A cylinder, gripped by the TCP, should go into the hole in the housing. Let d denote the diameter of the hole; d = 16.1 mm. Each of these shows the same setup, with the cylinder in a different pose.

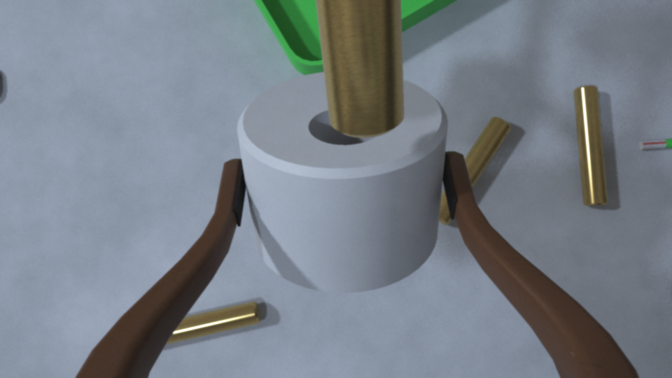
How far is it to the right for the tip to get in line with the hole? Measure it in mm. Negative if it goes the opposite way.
-4.1
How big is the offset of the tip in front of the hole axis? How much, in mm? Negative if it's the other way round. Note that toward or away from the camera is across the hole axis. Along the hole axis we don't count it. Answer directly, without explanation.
18.2
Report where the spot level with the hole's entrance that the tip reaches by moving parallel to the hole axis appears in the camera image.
(367, 173)

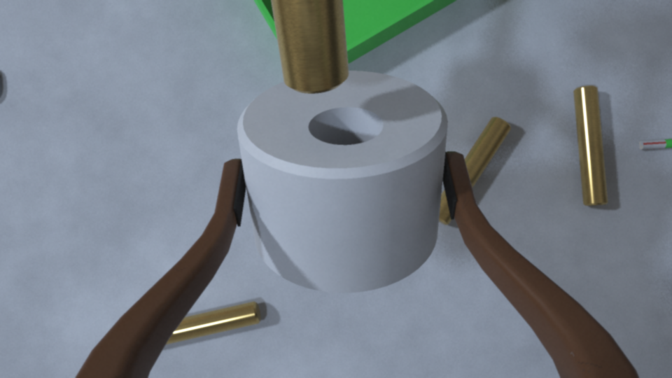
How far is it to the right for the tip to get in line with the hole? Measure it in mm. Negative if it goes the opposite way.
5.6
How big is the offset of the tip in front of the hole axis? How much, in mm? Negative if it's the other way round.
0.3
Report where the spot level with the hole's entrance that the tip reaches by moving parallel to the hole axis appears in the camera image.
(319, 127)

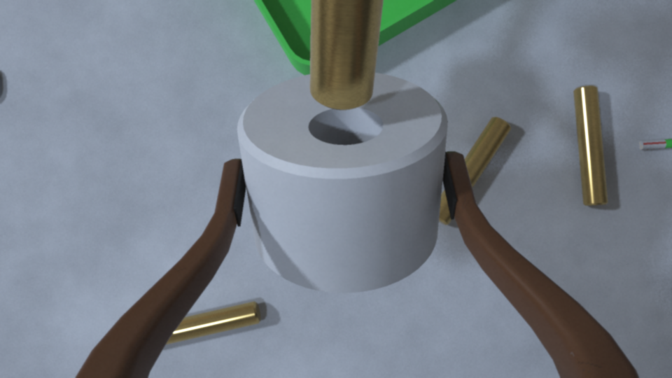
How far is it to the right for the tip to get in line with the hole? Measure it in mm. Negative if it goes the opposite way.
0.8
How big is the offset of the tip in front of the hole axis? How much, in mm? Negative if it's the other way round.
-2.0
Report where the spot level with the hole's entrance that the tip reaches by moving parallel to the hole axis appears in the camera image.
(342, 120)

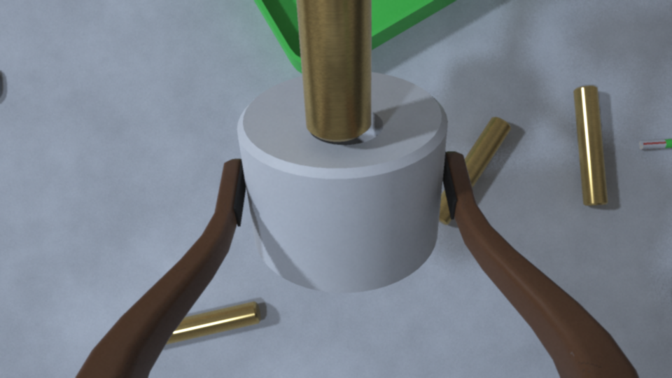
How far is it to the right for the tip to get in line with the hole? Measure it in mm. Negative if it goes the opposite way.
1.5
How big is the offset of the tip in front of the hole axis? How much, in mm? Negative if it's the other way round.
6.0
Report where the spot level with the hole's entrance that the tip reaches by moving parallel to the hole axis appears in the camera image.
(339, 140)

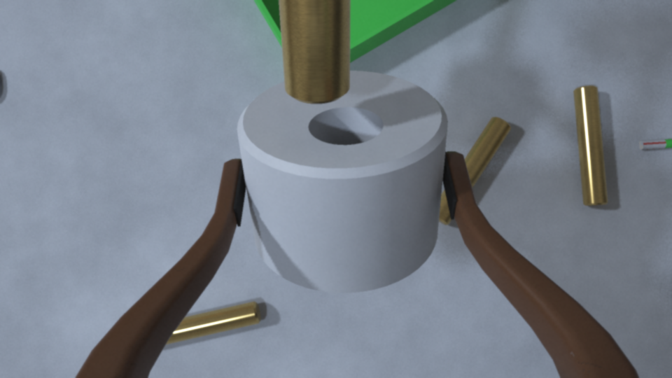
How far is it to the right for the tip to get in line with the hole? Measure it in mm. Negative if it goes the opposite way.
5.6
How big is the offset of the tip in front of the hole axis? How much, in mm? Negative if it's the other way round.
1.1
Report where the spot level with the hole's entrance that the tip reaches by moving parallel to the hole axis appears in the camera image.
(319, 128)

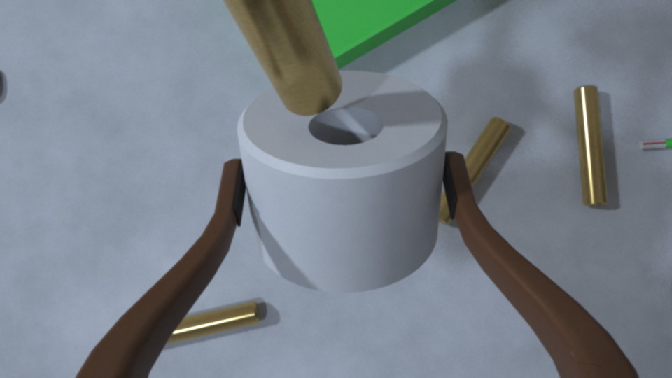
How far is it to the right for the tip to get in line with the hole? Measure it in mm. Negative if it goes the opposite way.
6.7
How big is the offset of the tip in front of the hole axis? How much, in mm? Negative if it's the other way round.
-0.6
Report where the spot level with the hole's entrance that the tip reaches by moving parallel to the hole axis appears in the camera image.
(314, 125)

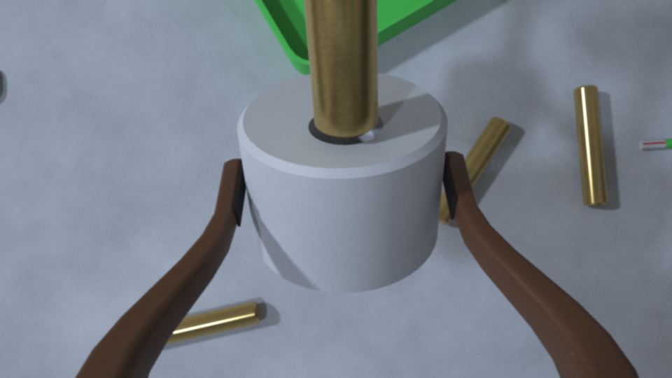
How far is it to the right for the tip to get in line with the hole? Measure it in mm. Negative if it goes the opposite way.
-0.1
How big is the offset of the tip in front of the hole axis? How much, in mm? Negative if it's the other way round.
3.3
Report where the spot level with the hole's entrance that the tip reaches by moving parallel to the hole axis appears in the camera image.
(346, 133)

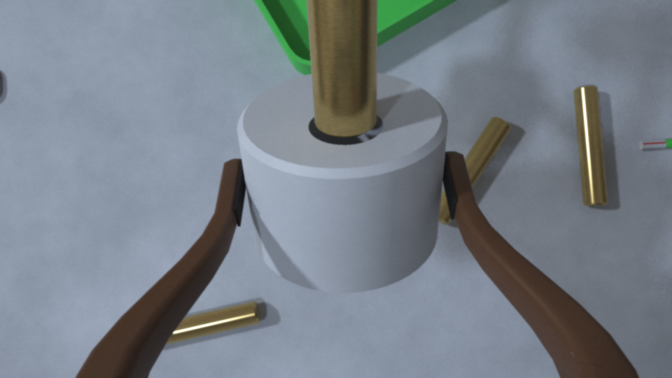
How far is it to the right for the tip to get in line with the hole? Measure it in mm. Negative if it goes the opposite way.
0.0
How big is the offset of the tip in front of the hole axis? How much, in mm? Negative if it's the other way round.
0.0
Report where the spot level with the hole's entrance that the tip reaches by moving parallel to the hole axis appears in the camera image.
(345, 125)
